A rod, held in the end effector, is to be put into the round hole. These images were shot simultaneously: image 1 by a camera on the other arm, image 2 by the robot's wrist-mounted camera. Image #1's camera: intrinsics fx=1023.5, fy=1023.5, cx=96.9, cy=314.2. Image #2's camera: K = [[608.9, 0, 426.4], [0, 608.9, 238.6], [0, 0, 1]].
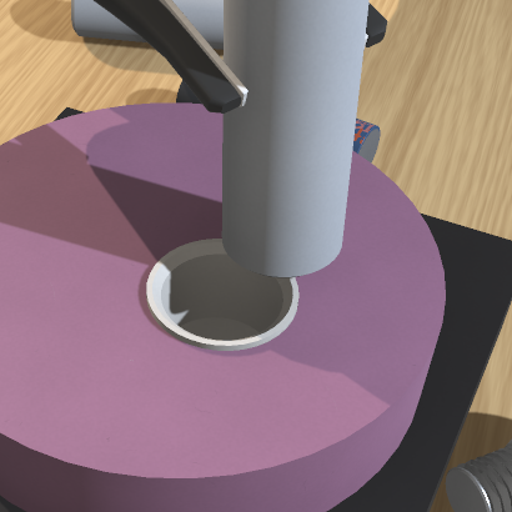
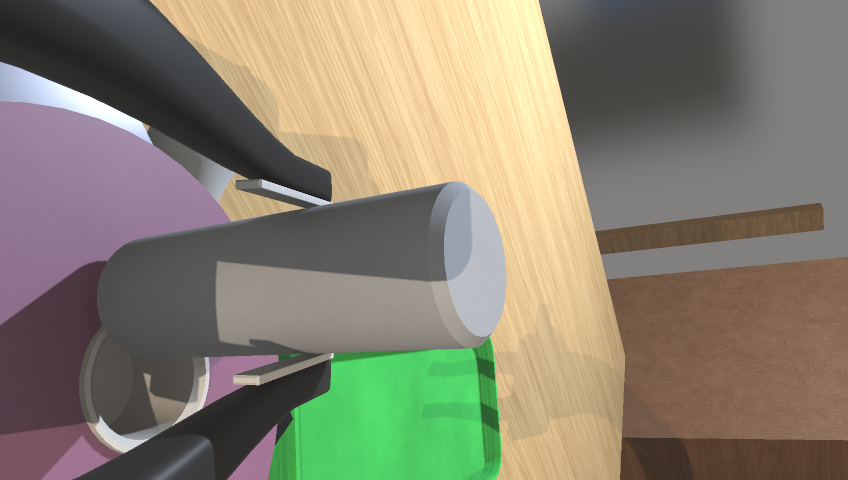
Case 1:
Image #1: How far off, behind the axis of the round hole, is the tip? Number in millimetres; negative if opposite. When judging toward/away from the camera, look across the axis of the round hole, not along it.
14
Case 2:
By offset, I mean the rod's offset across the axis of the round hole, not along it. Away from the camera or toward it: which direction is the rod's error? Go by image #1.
Away from the camera.
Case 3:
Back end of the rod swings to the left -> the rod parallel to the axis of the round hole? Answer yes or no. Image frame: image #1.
No
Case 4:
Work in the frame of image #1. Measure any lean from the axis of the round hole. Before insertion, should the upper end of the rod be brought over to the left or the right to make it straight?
right
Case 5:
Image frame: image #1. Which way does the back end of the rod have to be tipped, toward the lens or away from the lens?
Toward the lens
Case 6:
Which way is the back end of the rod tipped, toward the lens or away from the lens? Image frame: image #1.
Away from the lens
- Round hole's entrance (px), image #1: (222, 289)
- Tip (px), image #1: (281, 243)
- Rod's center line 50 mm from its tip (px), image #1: (292, 50)
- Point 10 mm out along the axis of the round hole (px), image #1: (224, 257)
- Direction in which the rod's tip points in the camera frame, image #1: [0.08, 0.73, 0.68]
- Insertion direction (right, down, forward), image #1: [0.04, 0.69, 0.72]
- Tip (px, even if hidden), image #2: (149, 297)
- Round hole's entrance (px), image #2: (153, 376)
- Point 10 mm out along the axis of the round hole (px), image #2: (185, 375)
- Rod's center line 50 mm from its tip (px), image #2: (321, 279)
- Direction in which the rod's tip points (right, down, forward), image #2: [-0.87, 0.12, 0.48]
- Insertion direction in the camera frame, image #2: [-0.90, 0.12, 0.42]
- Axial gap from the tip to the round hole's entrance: 3 mm
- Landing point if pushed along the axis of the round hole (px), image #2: (140, 299)
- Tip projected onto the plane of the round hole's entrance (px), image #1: (280, 253)
